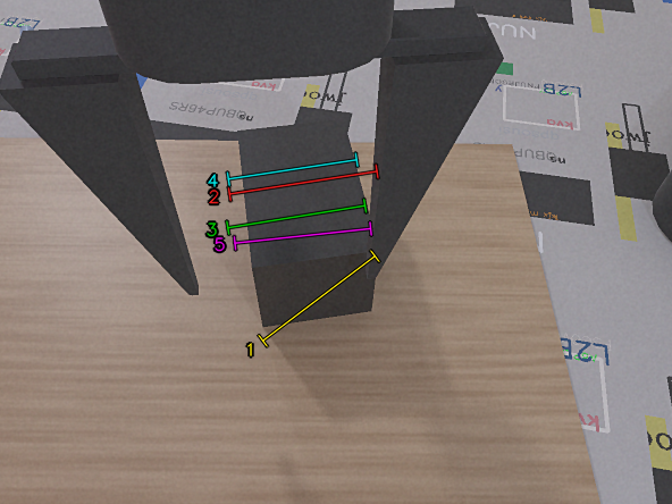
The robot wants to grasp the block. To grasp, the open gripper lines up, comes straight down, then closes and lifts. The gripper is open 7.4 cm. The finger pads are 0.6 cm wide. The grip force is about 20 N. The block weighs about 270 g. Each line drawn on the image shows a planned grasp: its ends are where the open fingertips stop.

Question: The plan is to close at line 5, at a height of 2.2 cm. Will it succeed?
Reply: Yes.
